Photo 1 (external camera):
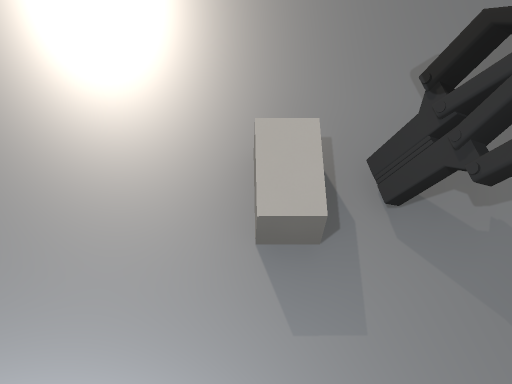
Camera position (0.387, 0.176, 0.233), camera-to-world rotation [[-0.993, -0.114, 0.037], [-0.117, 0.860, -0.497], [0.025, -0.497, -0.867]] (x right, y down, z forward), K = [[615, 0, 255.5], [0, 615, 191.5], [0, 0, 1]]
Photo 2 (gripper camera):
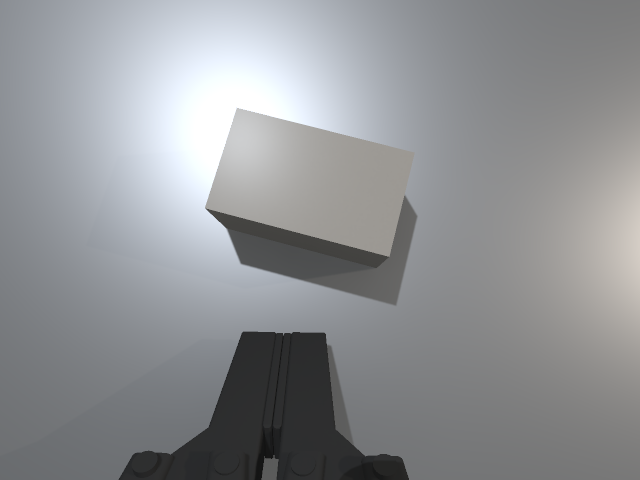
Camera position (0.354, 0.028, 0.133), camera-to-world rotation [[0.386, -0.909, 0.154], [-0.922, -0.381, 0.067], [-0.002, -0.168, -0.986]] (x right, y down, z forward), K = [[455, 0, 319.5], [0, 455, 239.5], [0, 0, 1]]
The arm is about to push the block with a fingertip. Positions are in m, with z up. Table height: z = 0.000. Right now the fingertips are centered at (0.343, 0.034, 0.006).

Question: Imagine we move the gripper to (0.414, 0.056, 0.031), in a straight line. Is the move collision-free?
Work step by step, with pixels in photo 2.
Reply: Path of the gripper's tip: (284, 347) to (311, 46)
Height above the table: 0.006 m to 0.031 m
After 0.024 m, a finger hits the block at (332, 247).
Answer: No.

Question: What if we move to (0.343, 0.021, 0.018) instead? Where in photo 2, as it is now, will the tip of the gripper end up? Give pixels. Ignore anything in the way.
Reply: (328, 371)

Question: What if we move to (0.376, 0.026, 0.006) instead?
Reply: (355, 248)

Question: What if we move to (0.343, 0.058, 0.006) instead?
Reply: (205, 313)
